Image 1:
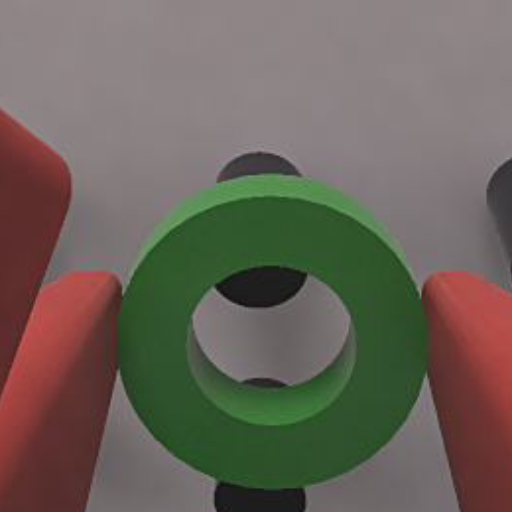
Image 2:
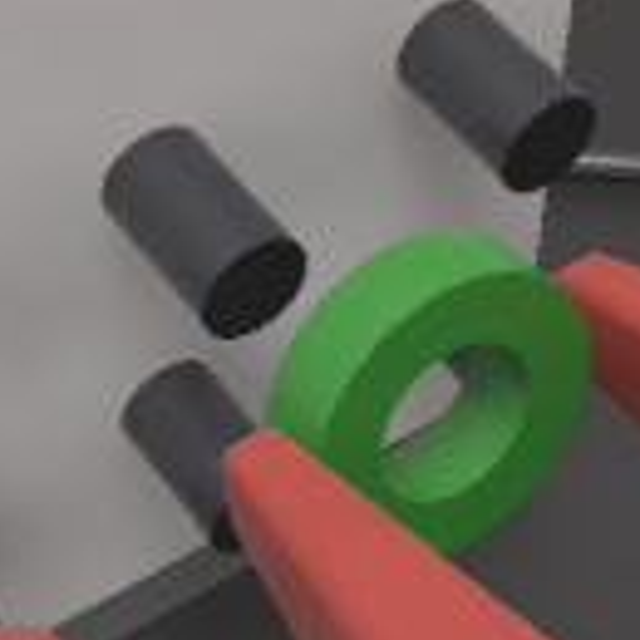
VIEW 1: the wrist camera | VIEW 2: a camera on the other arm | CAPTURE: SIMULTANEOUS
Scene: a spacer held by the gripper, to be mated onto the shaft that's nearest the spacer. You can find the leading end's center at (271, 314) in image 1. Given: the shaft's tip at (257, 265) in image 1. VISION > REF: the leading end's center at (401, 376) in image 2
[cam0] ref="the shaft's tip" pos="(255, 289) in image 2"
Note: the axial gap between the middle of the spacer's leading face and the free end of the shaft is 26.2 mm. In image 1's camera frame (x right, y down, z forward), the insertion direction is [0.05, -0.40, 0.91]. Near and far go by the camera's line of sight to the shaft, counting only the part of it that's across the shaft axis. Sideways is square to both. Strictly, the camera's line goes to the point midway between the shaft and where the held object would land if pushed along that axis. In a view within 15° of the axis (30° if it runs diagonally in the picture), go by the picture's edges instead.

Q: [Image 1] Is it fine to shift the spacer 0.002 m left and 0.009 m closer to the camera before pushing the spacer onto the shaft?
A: Not yet. That move goes the wrong way. Tilt the spacer's rear end 12 deg farther from the camera, pivoting on its leading end. Move the spacer 0.002 m left and 0.009 m farther from the camera. Then guide it straight on.

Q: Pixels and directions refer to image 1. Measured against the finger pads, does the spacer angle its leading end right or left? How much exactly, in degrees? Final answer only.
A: 0 deg
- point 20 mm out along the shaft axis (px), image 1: (255, 342)
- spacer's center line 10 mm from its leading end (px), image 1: (271, 345)
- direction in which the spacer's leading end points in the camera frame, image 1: [0.05, -0.21, 0.98]
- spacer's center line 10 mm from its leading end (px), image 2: (455, 421)
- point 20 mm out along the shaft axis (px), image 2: (351, 397)
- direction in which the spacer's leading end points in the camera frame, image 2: [-0.59, -0.48, 0.65]
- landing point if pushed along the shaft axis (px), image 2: (270, 233)
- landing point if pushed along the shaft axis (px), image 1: (271, 215)

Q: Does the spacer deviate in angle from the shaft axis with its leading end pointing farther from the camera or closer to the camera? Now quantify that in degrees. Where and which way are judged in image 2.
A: farther, 10 deg

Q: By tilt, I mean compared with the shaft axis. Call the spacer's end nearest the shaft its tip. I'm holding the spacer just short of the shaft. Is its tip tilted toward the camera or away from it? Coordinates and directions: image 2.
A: Away from the camera.
